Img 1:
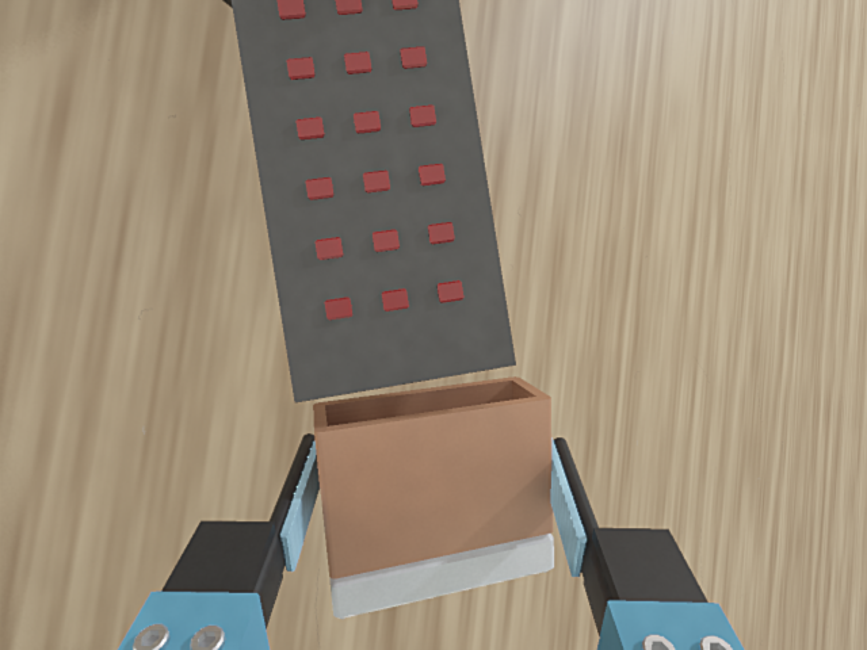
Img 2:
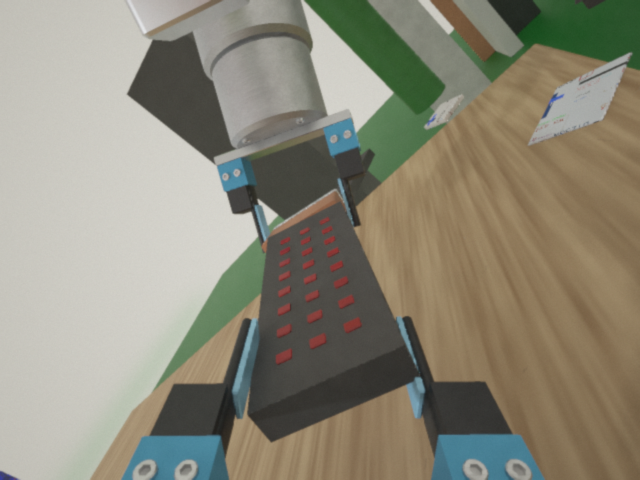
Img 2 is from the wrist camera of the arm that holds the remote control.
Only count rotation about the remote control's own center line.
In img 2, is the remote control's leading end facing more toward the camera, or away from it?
away
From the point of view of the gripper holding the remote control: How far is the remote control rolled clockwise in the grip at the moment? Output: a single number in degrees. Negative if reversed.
-25.6
